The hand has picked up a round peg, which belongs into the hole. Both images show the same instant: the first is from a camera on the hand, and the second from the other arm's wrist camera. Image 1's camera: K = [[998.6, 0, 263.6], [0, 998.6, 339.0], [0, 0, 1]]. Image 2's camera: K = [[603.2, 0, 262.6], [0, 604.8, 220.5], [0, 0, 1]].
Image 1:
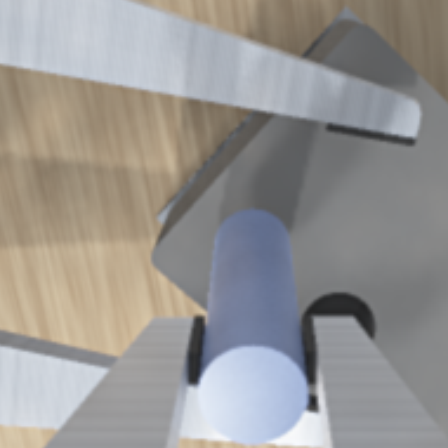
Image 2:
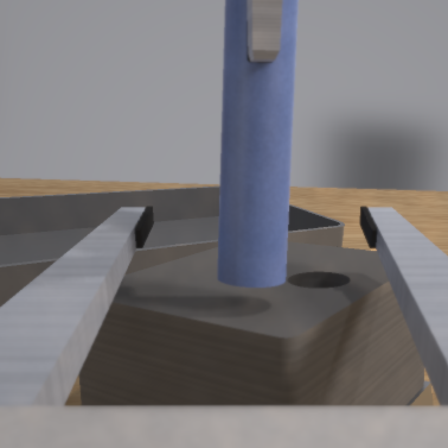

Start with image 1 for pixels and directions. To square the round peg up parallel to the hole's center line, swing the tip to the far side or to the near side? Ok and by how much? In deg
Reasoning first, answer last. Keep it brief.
Tip at (252, 245)
50 mm back along its center line: (252, 346)
If it were straight, that would be at (249, 326)
The difference has a component of 20.9 px to the far side
At about 6.22 px/mm, that's 20.9 / 6.22 = 3.4 mm
Its tail end leans asin(3.4 / 50) = 4° that way, so its tip points to the near side
So: Far side, 4°
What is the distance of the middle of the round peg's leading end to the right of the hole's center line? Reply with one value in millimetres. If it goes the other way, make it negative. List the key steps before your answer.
Tip at (252, 245), hole at (337, 328)
Gap along the axis ≈ 6.1 mm
Pushed straight in, it lands at (252, 238)
Its miss has a component of 74.4 px left
Scale that way ≈ 4.82 px/mm
Offset = 74.4 / 4.82 = 15.4 mm
So: -15.4
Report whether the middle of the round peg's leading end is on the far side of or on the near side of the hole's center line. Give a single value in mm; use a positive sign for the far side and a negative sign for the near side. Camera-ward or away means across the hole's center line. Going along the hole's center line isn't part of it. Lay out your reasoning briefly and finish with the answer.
Image 1: tip at (252, 245), hole at (337, 328)
Image 2: tip at (251, 278), hole at (318, 279)
Let g be the gap along the axis, d the offset away from image 1's camera, and s the offset to the right in image 1
s ≈ -15.4 mm
In image 1 it looks -19.7 mm out along the axis: 0.33 g + 0.94 d + 0.1 s = -19.7
In image 2 it looks 0.2 mm out along the axis: 0.97 g + 0.09 d + 0.25 s = 0.2
Solving: g = 6.2 mm, d = -21.5 mm
So: -21.5
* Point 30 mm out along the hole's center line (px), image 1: (349, 381)
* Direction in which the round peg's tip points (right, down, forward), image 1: [-0.01, -0.39, 0.92]
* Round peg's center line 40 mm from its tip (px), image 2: (258, 92)
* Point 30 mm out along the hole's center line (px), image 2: (317, 161)
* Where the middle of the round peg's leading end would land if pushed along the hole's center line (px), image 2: (252, 305)
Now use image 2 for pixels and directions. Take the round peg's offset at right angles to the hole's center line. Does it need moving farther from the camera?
Yes.
